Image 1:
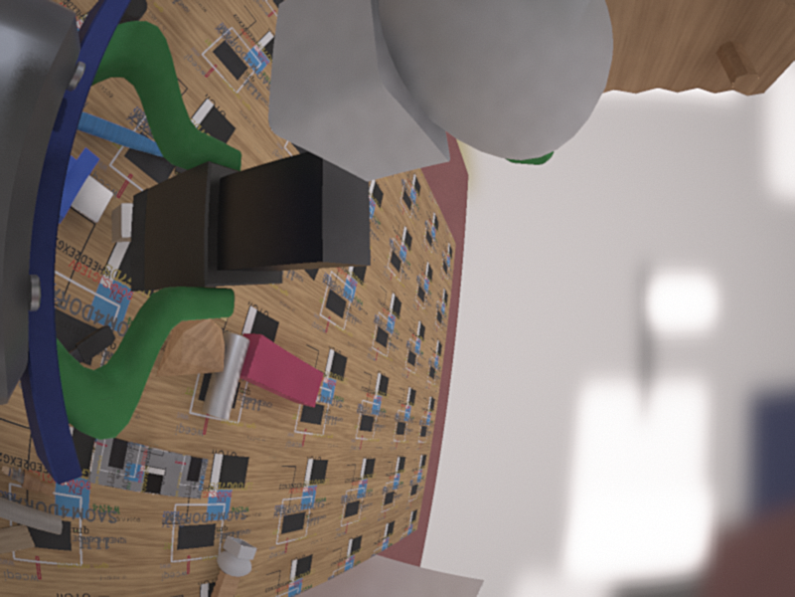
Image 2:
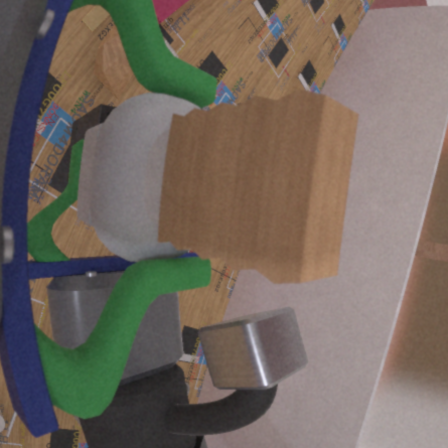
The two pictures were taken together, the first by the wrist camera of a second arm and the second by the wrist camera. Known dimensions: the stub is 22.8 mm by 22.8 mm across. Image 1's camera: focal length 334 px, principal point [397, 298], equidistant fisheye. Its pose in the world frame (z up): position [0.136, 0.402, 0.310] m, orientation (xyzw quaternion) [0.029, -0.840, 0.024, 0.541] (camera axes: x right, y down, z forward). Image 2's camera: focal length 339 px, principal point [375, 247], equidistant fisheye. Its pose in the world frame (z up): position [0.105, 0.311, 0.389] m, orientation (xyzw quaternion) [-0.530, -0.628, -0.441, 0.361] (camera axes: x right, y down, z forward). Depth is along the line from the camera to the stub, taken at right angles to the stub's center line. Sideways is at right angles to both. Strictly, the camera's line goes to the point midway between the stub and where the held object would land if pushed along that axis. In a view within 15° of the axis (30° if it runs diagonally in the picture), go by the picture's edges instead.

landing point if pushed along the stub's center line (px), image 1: [303, 99]
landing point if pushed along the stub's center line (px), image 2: [112, 177]
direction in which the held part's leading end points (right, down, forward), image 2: [-0.89, -0.17, 0.43]
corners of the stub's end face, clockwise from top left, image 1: [323, 147], [369, 177], [370, 265], [323, 262]
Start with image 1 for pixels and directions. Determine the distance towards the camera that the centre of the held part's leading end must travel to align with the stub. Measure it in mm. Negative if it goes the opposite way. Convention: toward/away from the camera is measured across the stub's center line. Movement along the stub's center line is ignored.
-10
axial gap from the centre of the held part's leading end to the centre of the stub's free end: 5 mm
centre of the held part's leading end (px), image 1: [325, 93]
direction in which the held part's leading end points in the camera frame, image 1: [-0.91, 0.10, 0.41]
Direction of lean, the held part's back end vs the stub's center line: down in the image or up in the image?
up
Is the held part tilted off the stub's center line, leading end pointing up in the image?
no
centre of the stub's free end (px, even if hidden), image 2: [159, 130]
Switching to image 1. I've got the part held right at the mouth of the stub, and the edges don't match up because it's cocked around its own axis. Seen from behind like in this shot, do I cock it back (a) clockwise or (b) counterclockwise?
b
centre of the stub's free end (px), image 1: [349, 212]
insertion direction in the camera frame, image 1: [-0.95, 0.01, 0.32]
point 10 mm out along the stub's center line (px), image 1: [392, 207]
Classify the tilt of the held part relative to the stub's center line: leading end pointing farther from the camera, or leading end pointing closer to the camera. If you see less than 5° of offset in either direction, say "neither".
neither
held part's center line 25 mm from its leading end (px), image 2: [147, 177]
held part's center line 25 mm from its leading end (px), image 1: [462, 45]
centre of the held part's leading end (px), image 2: [118, 176]
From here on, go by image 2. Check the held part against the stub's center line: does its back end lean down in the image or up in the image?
down
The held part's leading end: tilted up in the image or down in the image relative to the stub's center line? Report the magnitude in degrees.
3.3° up
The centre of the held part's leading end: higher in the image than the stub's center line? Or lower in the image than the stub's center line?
lower
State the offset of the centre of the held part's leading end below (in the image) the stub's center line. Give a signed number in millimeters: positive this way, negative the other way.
12
